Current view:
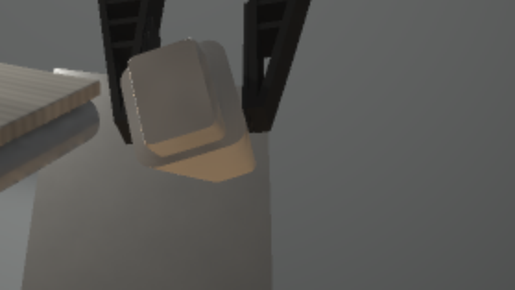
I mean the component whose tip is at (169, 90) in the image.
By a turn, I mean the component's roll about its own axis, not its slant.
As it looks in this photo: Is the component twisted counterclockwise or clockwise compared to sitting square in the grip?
Counterclockwise
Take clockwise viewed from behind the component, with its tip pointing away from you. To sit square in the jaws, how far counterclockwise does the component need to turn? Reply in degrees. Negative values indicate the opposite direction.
12
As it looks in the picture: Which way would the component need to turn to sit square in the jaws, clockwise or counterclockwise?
Clockwise
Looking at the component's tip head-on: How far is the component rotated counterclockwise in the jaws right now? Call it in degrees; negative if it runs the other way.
12
